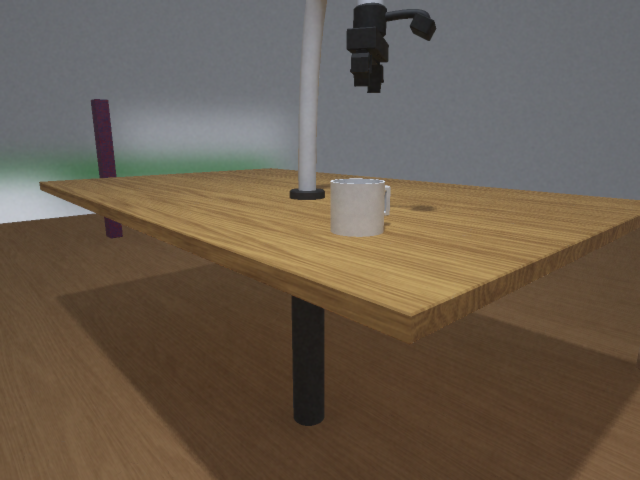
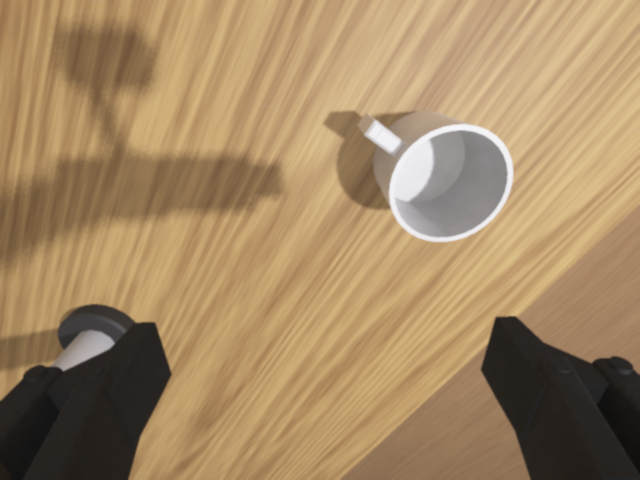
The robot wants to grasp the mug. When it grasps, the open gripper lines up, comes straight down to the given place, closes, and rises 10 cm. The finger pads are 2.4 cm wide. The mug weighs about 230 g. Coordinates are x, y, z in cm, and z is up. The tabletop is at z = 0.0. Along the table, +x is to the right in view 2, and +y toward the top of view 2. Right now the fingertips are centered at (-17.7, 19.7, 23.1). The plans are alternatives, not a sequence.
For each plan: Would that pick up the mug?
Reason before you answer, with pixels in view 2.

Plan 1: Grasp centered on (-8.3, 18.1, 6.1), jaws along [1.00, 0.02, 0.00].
Open fingertips: (371, 207) and (503, 204)
Their height above the table: 6.1 cm
Way in: clear.
The fingers overlap it by 2.1 cm from their tips.
Width at the pads: 8.3 cm
Once gripped, the pads press on it about 10° from head-on.
Weight: about 230 g
Center of mass: (425, 166), 2.7 cm horizontally from the middle of where it's gripped
The pads can hold that.
Answer: Yes.

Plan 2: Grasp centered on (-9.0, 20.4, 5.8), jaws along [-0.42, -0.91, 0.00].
Open fingertips: (396, 232) and (474, 110)
Their height above the table: 5.8 cm
Way in: clear.
The fingers overlap it by 2.4 cm from their tips.
Width at the pads: 8.7 cm
Once gripped, the pads press on it about 5° from head-on.
Weight: about 230 g
Center of mass: (425, 166), 0.1 cm horizontally from the middle of where it's gripped
The pads can hold that.
Answer: Yes.

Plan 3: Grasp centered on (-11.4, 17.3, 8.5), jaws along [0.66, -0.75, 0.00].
Open fingertips: (361, 175) and (443, 272)
Their height above the table: 8.5 cm
Way in: clear.
Between the pads: nothing. They close 0.3 cm short of it.
Answer: No.
